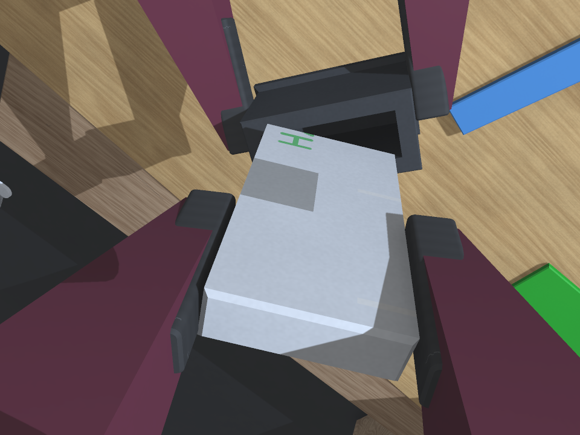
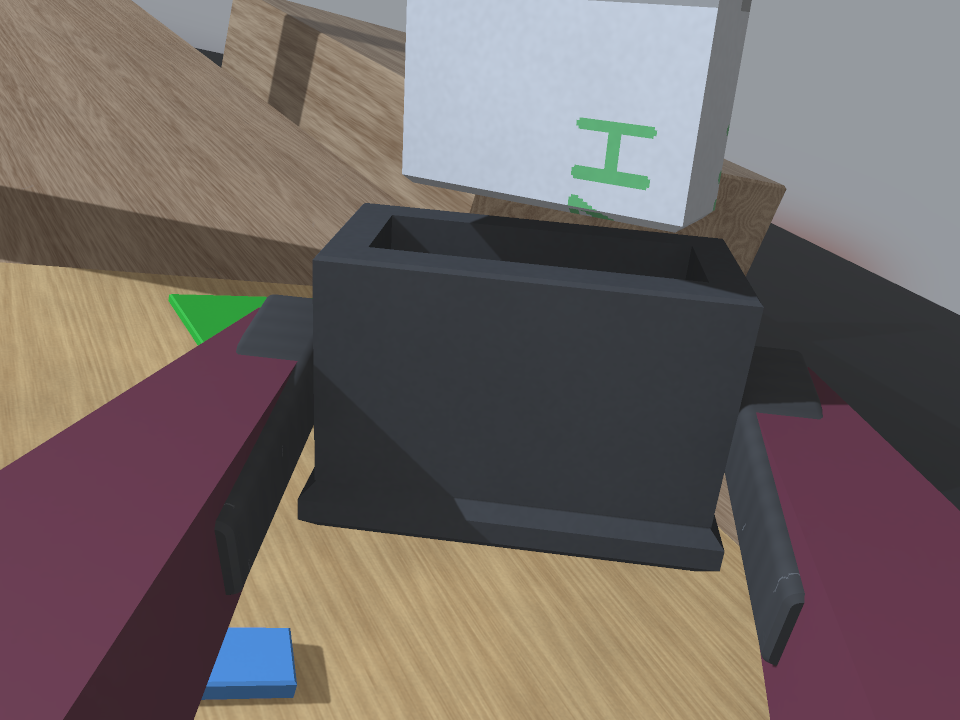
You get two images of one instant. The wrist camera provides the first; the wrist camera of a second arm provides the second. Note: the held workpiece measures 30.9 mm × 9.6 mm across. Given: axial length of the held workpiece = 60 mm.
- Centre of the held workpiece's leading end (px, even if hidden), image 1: (326, 155)
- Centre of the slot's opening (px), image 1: (330, 146)
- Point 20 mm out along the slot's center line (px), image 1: (324, 182)
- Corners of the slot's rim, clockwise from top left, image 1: (260, 135), (395, 110), (402, 157), (273, 178)
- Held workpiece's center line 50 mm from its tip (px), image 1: (309, 294)
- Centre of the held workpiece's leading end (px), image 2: (551, 199)
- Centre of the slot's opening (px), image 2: (538, 246)
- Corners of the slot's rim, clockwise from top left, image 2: (392, 214), (691, 245), (709, 282), (368, 247)
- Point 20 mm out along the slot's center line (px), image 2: (561, 43)
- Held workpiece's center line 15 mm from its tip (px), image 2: (566, 43)
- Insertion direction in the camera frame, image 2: [-0.08, 0.90, 0.43]
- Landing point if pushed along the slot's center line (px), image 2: (546, 246)
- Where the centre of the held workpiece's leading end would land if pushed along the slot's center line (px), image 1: (327, 147)
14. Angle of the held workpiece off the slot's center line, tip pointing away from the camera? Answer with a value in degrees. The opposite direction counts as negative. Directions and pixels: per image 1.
-1.8
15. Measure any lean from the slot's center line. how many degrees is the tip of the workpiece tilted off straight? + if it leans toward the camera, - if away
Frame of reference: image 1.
+1.8°
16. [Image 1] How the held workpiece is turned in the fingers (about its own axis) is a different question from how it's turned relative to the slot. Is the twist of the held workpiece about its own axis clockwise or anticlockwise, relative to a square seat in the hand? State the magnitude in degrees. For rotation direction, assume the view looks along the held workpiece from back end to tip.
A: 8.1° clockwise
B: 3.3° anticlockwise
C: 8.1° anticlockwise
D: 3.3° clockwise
A
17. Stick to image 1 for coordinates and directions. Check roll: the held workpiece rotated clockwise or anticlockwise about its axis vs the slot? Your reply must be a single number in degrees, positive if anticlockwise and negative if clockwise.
-26.3
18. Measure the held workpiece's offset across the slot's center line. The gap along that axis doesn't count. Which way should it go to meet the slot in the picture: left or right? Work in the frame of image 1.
Right
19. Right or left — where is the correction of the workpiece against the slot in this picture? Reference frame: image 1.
Right
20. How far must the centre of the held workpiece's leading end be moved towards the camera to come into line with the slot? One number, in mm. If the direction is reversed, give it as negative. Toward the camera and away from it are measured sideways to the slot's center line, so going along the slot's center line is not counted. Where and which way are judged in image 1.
0.3
